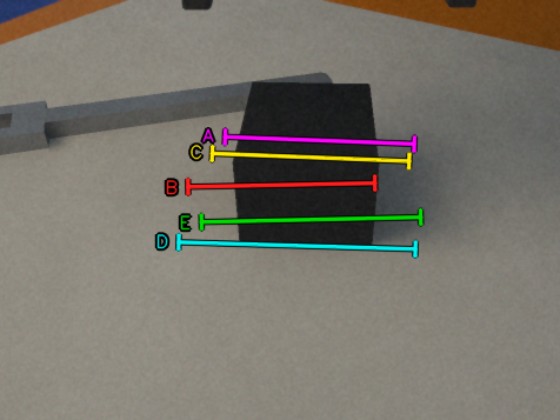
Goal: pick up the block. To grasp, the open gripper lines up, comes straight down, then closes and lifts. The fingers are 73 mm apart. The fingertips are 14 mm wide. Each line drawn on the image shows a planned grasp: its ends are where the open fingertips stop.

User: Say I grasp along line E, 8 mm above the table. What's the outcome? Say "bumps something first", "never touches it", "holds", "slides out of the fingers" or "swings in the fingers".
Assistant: holds
